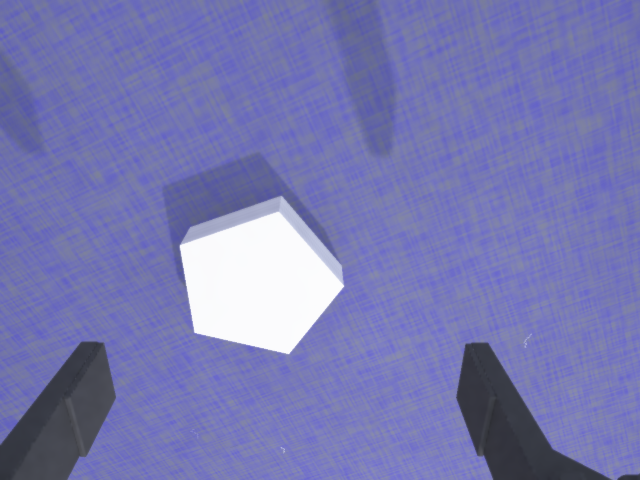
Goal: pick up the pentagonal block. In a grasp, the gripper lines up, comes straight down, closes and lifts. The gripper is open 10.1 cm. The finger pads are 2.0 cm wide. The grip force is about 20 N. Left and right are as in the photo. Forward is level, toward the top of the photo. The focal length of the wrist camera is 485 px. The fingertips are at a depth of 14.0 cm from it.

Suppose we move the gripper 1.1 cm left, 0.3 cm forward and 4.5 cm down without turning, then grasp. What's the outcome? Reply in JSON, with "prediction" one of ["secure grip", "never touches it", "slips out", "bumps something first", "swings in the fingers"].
{"prediction": "secure grip"}

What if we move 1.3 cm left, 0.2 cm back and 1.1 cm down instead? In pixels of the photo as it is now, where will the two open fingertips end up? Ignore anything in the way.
(82, 350) and (407, 351)
